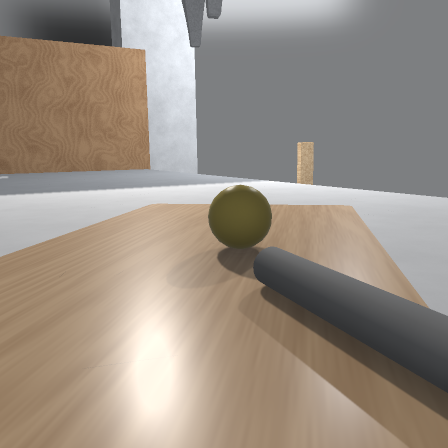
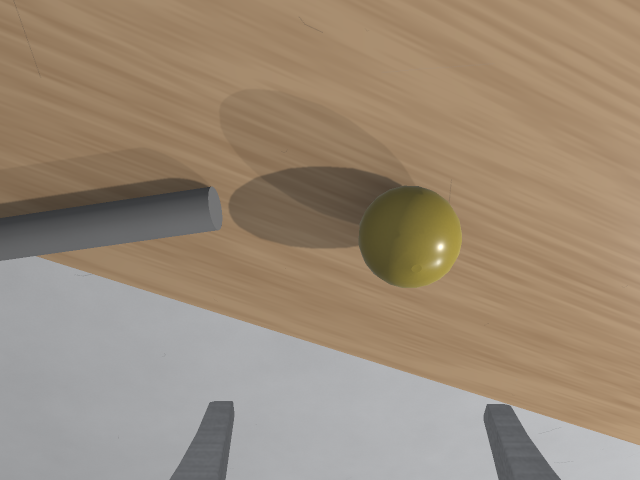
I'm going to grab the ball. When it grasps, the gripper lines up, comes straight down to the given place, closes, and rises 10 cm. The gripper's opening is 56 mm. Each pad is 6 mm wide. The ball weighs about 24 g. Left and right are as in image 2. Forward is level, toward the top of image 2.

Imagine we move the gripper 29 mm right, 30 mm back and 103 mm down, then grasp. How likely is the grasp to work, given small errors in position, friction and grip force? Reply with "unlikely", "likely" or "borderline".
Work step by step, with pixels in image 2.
Open fingertips: [343, 247] and [478, 249]
Their height above the table: 25 mm
Way in: clear.
The fingers overlap it by 17 mm from their tips.
Width at the pads: 40 mm
Once gripped, the pads press on it about 10° from head-on.
Weight: about 24 g
Center of mass: [409, 236], 3 mm horizontally from the middle of where it's gripped
The pads can hold that.
Answer: likely

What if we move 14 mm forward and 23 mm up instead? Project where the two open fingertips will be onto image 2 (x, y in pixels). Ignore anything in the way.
[208, 470] and [532, 473]

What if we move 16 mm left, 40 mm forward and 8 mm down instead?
[136, 237] and [428, 241]

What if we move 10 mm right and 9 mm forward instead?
[278, 380] and [540, 383]
